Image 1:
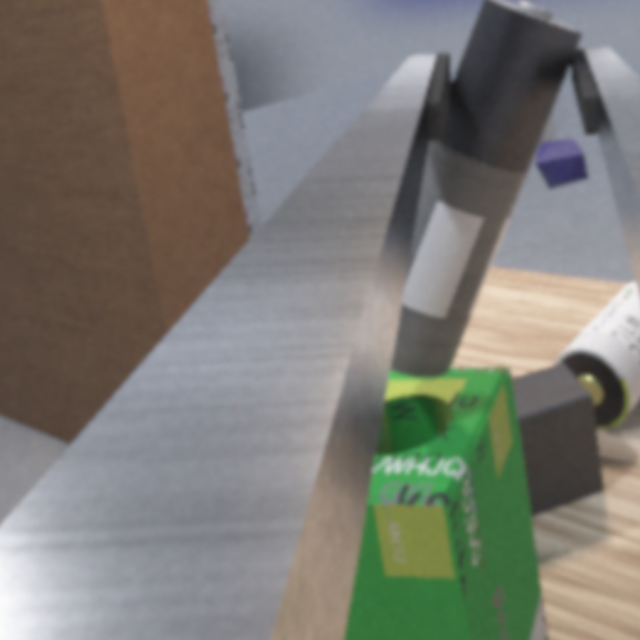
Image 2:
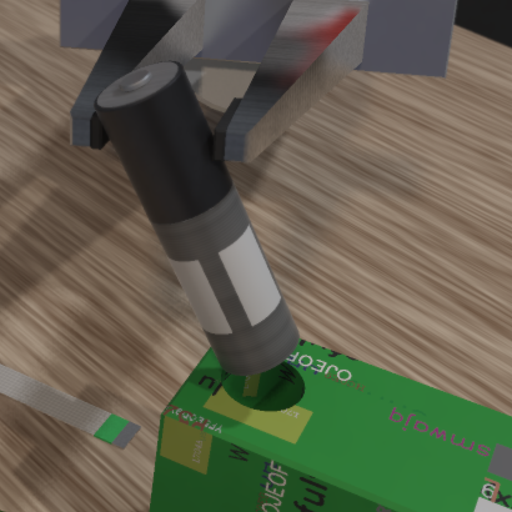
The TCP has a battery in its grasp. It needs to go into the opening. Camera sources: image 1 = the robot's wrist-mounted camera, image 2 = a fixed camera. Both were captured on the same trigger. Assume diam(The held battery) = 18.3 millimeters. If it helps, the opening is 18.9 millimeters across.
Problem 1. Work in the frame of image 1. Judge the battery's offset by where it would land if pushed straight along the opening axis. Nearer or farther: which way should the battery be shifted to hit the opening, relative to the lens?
Nearer

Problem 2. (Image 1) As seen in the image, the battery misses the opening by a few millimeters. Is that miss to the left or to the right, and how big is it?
To the right, 3 mm

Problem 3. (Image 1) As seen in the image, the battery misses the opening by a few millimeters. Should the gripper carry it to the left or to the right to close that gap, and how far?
To the left, 3 mm

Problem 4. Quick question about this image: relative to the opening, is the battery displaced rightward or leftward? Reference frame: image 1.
It's displaced rightward.

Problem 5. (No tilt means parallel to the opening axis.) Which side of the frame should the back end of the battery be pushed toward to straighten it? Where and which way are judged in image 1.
Left
